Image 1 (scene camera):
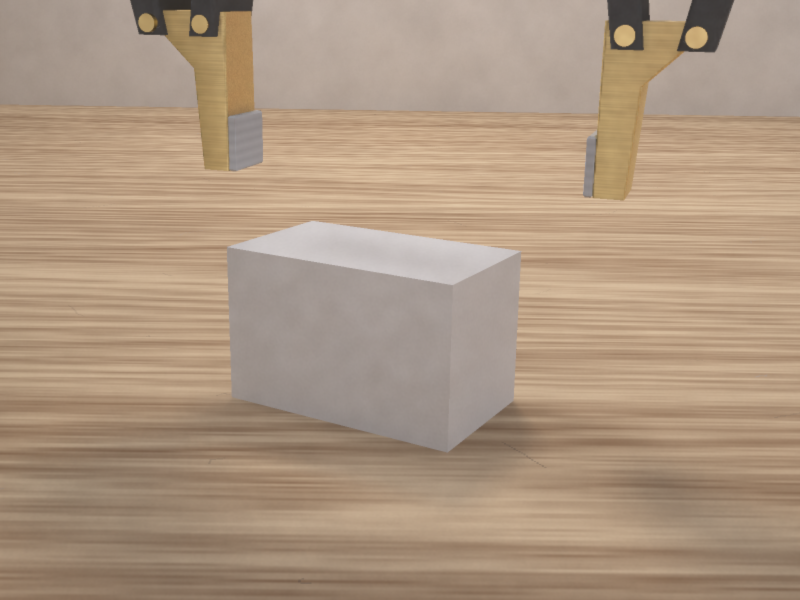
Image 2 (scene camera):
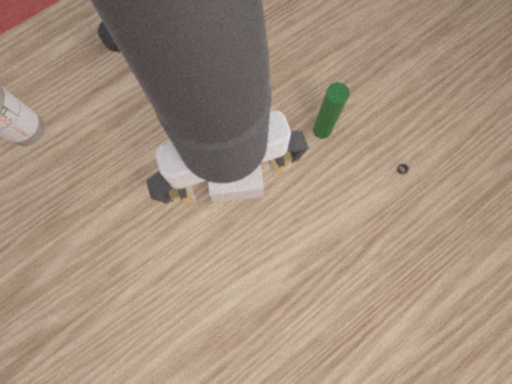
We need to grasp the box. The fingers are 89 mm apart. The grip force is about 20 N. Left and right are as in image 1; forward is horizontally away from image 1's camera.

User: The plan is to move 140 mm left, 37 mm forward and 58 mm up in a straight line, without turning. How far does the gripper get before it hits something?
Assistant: All the way
